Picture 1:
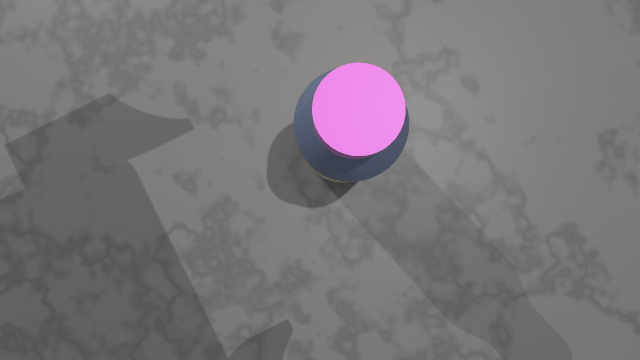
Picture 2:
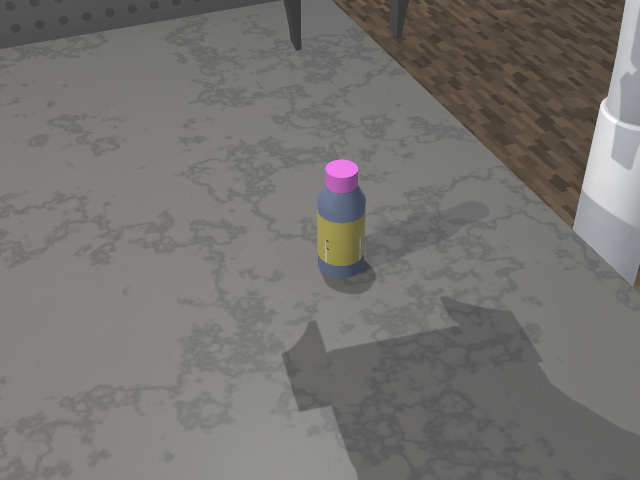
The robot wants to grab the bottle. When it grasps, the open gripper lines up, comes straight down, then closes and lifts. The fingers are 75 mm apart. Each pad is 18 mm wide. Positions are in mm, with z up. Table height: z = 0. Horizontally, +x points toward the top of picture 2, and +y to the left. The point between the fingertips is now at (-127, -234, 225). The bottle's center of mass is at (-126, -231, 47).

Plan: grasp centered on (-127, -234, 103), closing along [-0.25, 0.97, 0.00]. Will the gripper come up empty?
No
